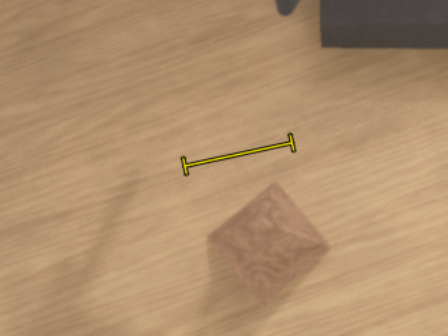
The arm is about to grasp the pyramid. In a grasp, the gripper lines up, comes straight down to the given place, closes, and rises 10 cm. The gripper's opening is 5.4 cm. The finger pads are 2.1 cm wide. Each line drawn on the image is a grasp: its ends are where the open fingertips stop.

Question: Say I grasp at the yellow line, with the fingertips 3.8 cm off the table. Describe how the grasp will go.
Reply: The fingers miss it, and close on air.
